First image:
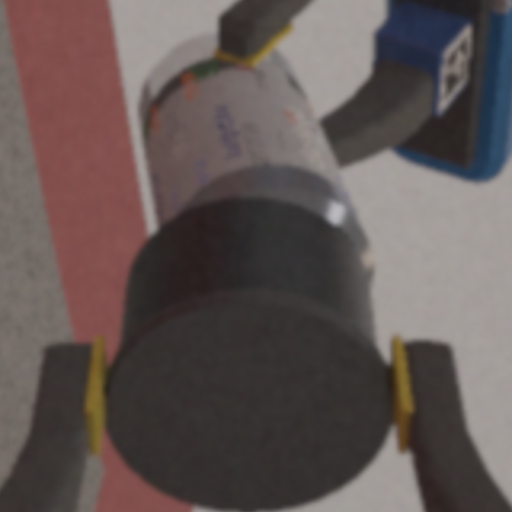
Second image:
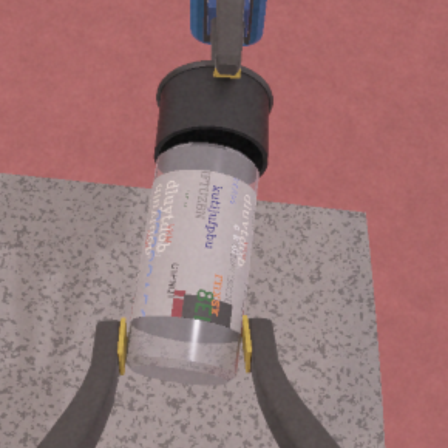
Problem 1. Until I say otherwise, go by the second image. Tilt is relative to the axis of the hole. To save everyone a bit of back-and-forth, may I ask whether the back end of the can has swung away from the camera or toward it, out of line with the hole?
Away

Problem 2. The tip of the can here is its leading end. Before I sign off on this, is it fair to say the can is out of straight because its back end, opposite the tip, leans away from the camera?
Yes

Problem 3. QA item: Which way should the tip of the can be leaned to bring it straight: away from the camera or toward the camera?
The tip should be leaned 8° away from the camera.

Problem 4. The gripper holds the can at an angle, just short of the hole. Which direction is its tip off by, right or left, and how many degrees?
Right, 4 degrees

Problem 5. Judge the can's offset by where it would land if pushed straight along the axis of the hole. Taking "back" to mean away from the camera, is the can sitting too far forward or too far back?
too far forward

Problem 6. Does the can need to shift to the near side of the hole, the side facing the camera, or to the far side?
far
